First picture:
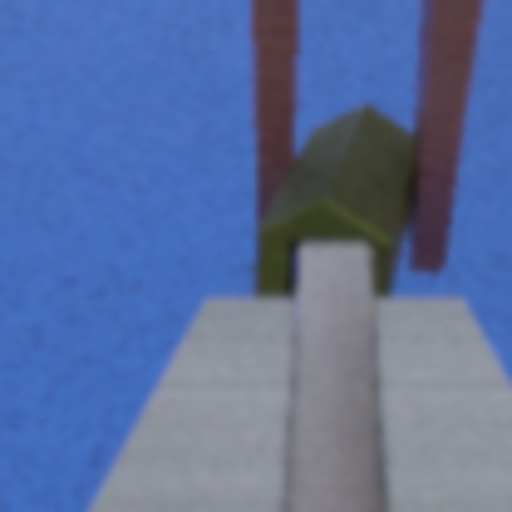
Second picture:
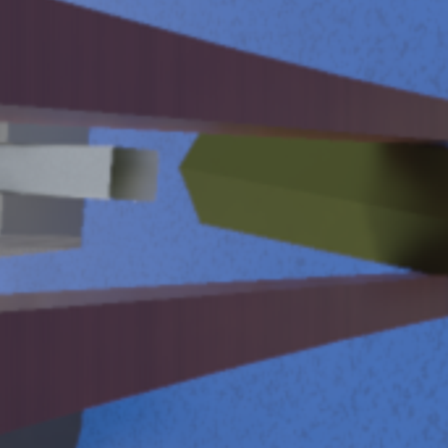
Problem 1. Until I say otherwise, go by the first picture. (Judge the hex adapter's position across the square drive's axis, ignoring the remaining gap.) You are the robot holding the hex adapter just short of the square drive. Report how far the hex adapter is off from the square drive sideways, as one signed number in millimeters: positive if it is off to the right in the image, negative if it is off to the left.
-1 mm
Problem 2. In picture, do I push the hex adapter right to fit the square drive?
Yes
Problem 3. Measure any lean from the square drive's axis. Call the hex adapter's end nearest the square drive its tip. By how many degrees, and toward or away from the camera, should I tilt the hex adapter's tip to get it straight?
2 degrees, away from the camera.
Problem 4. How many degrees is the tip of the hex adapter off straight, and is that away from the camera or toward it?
2°, toward the camera
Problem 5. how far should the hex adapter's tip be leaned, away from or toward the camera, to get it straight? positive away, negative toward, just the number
+2°
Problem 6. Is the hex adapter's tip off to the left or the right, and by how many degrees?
The left, 6°
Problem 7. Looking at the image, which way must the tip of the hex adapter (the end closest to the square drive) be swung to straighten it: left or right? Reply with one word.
right
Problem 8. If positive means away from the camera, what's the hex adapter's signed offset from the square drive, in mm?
+4 mm
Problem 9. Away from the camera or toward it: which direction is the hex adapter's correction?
Toward the camera.
